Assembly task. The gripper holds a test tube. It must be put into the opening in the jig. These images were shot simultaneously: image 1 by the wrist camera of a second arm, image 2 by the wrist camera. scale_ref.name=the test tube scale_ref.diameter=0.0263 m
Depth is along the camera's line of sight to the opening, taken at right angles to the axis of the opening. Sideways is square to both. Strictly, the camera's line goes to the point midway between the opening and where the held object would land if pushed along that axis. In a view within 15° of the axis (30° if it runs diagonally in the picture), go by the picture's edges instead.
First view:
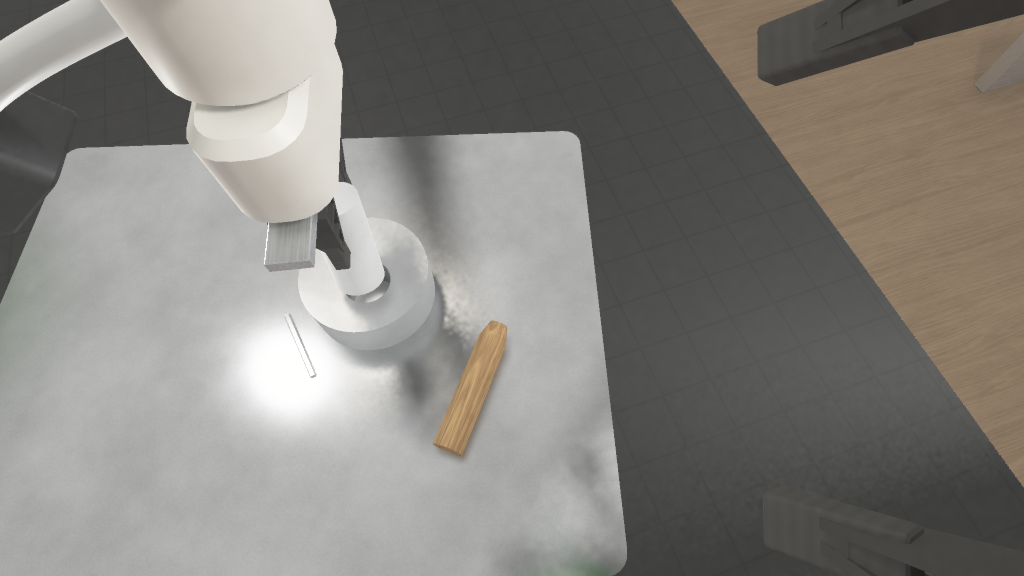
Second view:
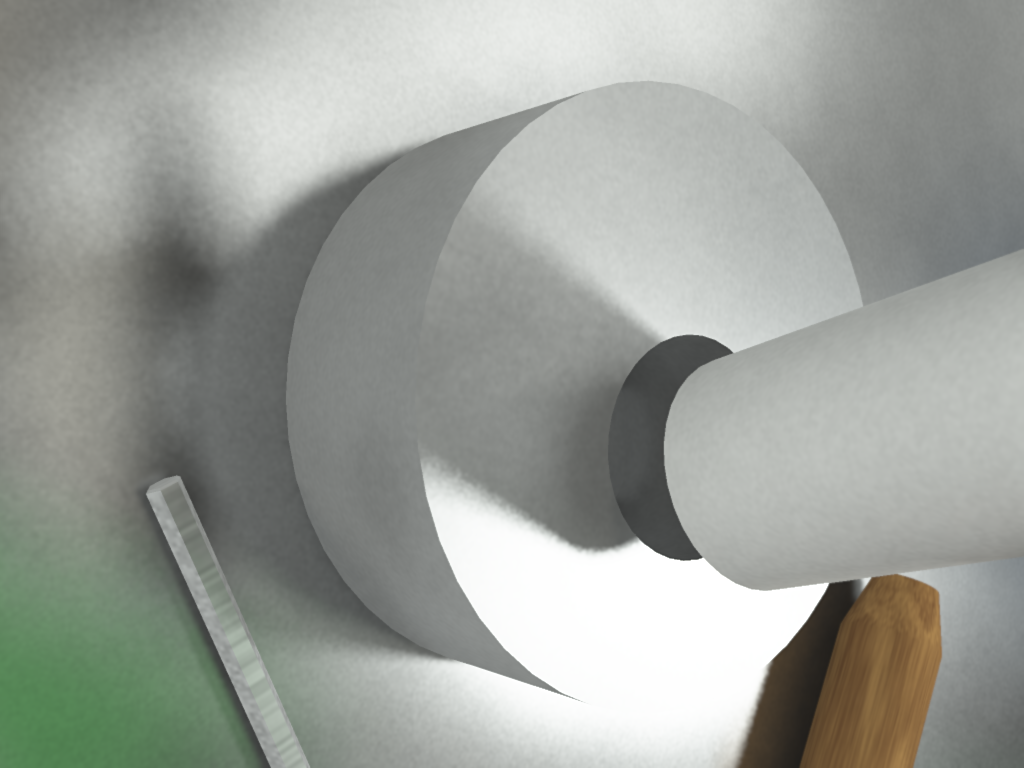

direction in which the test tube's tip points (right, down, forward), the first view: [0.04, 0.65, 0.76]
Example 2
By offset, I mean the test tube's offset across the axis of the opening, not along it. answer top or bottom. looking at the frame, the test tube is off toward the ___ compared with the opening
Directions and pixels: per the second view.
bottom
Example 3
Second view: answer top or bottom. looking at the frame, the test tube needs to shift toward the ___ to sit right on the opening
top
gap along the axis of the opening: 9.0 mm
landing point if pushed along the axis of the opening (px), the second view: (687,469)
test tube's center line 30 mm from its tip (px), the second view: (983,415)
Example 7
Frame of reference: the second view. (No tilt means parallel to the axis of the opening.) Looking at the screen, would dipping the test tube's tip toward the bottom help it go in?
No
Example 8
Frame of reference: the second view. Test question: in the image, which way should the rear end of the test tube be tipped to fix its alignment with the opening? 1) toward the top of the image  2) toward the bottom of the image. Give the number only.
2
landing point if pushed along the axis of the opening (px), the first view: (365,285)
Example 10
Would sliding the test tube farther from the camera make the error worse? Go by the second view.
No
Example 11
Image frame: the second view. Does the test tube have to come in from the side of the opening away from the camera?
No
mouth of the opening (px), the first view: (366,281)
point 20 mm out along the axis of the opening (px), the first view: (357,264)
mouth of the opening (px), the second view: (692,447)
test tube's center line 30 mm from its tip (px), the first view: (345,239)
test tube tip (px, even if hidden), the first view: (360,278)
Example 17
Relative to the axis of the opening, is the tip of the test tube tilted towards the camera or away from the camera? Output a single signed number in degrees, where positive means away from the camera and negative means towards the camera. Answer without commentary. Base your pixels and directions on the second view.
1.7
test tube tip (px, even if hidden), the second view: (745,473)
